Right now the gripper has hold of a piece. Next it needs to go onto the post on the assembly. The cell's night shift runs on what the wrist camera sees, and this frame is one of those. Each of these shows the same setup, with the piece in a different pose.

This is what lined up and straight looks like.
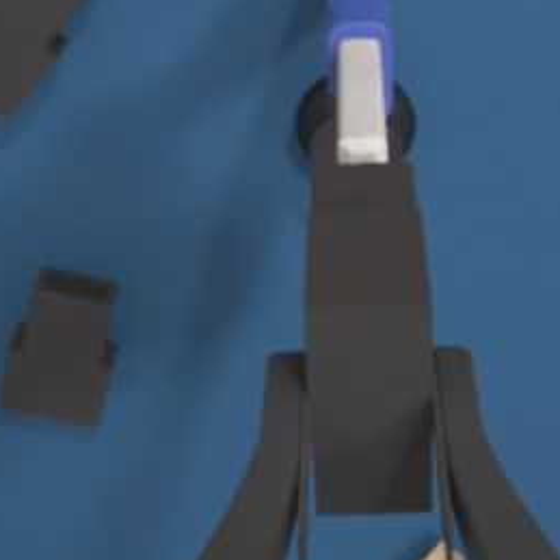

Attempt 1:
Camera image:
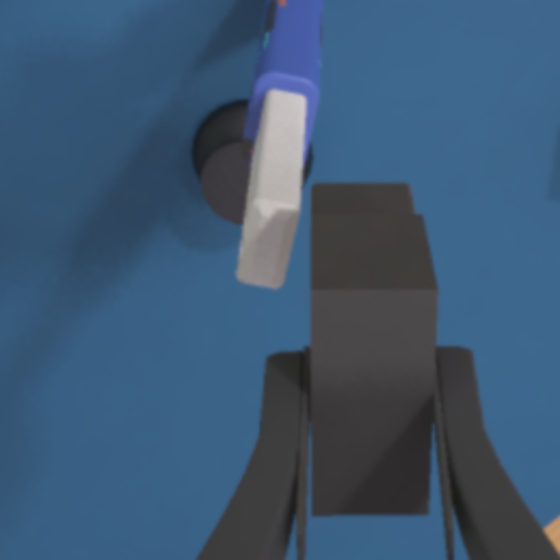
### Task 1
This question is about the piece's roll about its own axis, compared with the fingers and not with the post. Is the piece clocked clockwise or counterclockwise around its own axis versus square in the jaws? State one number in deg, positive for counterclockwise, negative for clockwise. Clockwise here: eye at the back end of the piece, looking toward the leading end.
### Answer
-3
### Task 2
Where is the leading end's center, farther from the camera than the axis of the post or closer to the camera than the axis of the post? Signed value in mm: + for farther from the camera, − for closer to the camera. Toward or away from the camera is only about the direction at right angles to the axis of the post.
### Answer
-5.2
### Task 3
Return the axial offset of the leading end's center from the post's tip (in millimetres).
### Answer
8.6

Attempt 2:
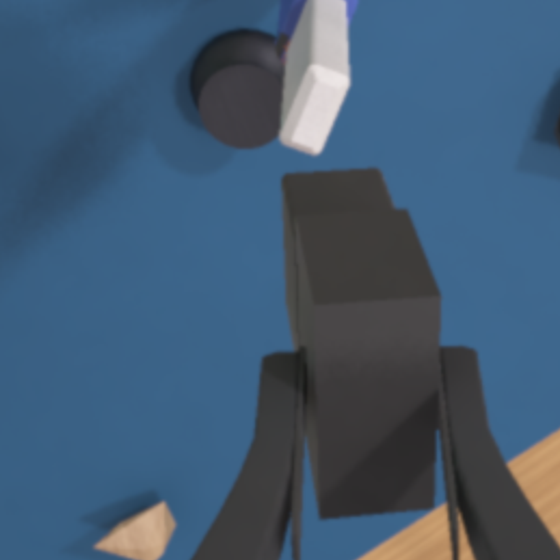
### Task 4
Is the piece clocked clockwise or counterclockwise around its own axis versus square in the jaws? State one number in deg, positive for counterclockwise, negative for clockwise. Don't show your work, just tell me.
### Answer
-2
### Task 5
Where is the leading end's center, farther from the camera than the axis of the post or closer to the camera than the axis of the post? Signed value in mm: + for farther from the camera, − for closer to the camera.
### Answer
6.4
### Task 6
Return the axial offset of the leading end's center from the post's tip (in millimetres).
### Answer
35.4

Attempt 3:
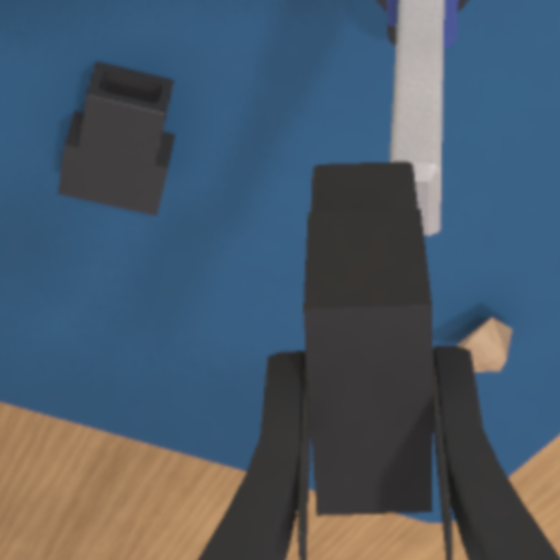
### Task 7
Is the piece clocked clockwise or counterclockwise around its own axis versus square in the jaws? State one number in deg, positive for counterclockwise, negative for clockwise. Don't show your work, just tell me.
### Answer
0
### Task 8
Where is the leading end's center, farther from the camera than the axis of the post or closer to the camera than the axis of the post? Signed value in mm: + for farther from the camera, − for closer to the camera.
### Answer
0.5
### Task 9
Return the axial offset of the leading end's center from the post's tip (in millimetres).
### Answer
4.6

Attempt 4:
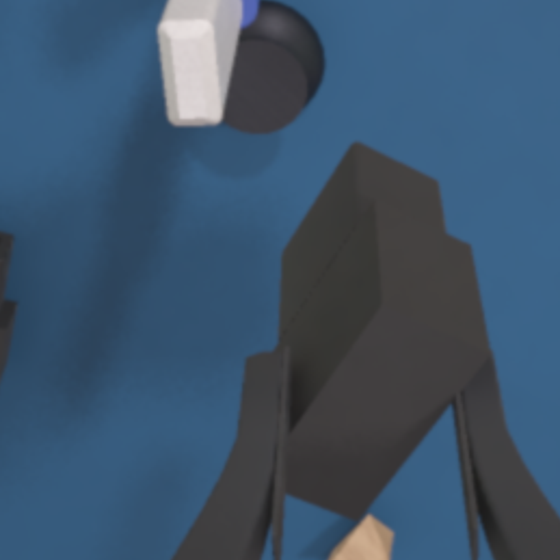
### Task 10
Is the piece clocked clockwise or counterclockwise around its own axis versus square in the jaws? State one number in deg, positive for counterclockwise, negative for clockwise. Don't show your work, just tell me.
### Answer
-32
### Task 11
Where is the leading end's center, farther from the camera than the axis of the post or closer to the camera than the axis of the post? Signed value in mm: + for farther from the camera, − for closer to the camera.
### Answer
19.6
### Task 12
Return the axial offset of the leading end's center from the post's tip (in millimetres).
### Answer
1.0

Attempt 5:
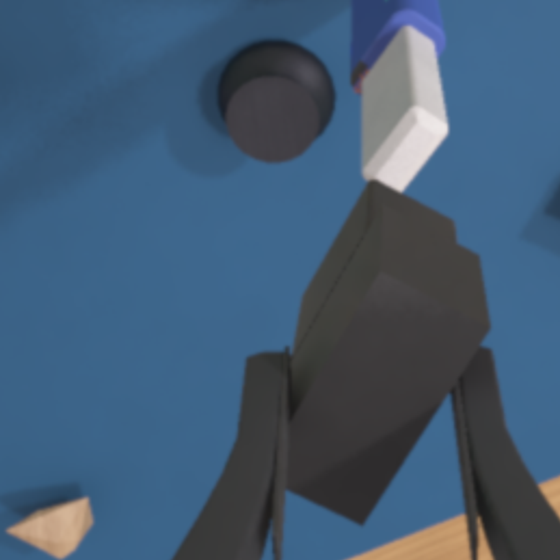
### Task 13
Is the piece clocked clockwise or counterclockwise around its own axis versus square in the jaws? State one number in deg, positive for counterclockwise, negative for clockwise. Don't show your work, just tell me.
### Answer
-30
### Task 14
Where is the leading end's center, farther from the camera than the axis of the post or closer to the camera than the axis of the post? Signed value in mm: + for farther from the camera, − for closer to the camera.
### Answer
6.8
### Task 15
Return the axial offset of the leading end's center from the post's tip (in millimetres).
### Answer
25.1

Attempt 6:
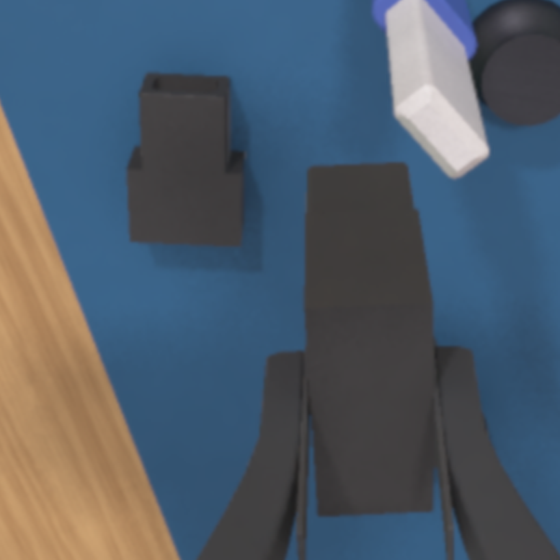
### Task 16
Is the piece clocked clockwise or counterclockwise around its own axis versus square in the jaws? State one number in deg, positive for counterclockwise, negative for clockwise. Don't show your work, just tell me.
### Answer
0
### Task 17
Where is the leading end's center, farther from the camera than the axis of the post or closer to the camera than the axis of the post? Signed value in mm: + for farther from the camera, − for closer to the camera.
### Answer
9.2
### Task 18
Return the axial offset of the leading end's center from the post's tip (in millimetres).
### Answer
11.9

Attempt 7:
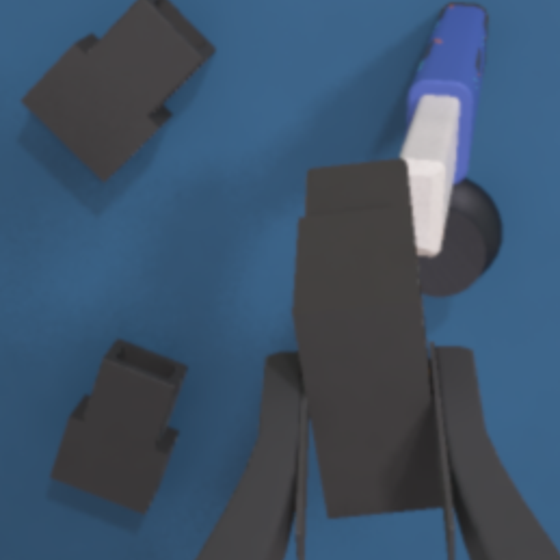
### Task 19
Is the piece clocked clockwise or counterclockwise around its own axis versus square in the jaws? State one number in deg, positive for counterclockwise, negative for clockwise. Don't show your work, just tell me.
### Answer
5
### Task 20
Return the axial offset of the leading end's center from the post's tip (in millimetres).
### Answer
10.6
